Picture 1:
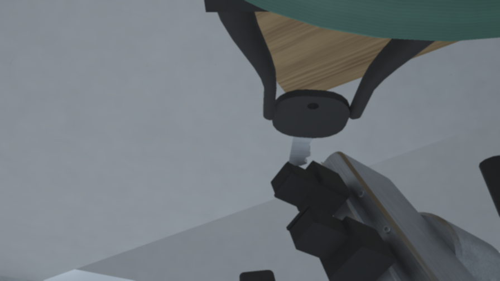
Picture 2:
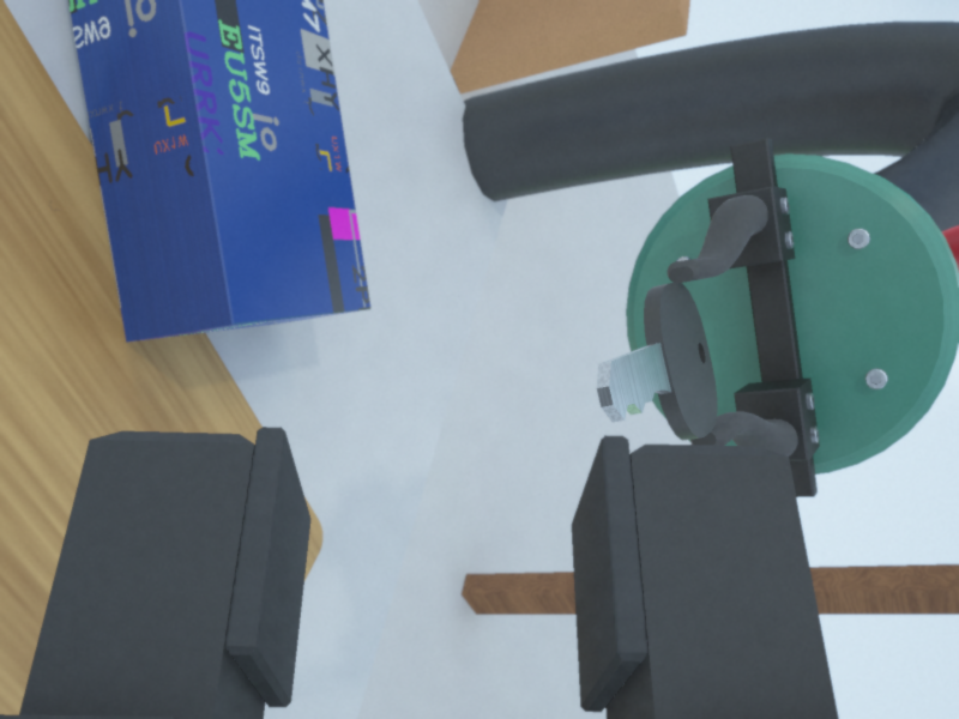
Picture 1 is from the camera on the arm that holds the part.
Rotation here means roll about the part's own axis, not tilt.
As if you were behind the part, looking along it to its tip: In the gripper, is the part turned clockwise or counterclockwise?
clockwise
